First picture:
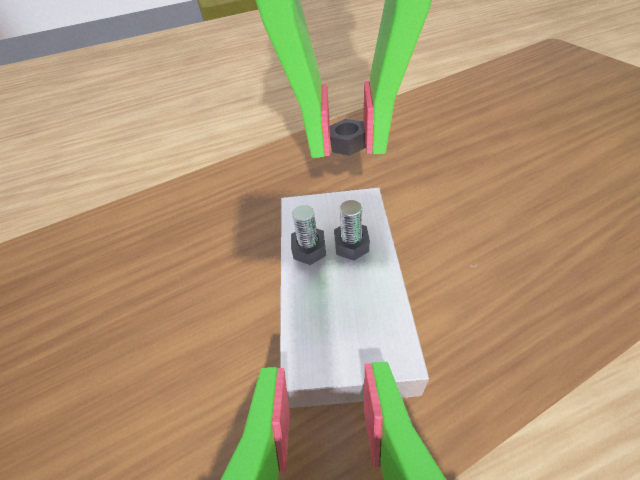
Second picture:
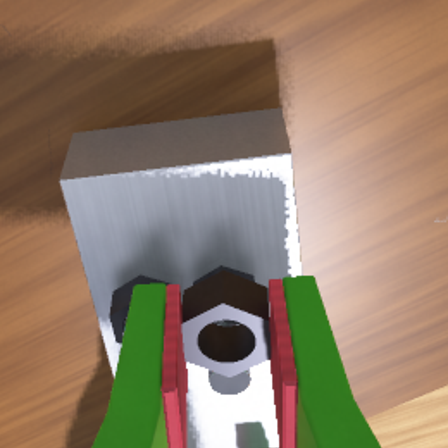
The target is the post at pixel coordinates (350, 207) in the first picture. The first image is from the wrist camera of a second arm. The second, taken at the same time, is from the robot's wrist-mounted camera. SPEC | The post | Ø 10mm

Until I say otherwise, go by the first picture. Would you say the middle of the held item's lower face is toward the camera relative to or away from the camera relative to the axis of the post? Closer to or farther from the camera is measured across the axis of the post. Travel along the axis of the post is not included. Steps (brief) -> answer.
The first picture: leading end at (348, 145), post at (350, 207)
The second picture: leading end at (227, 305), post at (230, 382)
Let g be the gap along the axis, d the offset away from the first picture's camera, and s the offset to the right in the first picture
s ≈ -0.6 mm
In the first picture it looks 29.5 mm out along the axis: 0.71 g + 0.7 d = 29.5
In the second picture it looks -13.1 mm out along the axis: 0.79 g - 0.61 d + 0.01 s = -13.1
Solving: g = 9.0 mm, d = 33.1 mm
So: away

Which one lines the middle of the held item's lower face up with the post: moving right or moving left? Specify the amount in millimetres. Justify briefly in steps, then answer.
Leading end at (348, 145), post at (350, 207)
Gap along the axis ≈ 8.9 mm
Pushed straight on, it lands at (348, 160)
Its miss has a component of 1.2 px left
Scale that way ≈ 2.16 px/mm
Offset = 1.2 / 2.16 = 0.6 mm
So: 0.6 mm right

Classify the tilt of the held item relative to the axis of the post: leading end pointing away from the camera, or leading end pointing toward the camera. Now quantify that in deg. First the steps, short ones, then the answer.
If it were straight, the held item would be seen about 55° from end-on
It's seen about 56° from end-on
Its back end leans 56 - 55 = 1° away from the camera, so its leading end points toward the camera
So: 1° toward

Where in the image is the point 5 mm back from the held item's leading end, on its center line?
(347, 135)

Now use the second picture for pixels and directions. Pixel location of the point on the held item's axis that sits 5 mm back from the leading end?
(226, 326)

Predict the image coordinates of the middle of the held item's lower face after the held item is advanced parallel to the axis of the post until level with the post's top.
(225, 272)
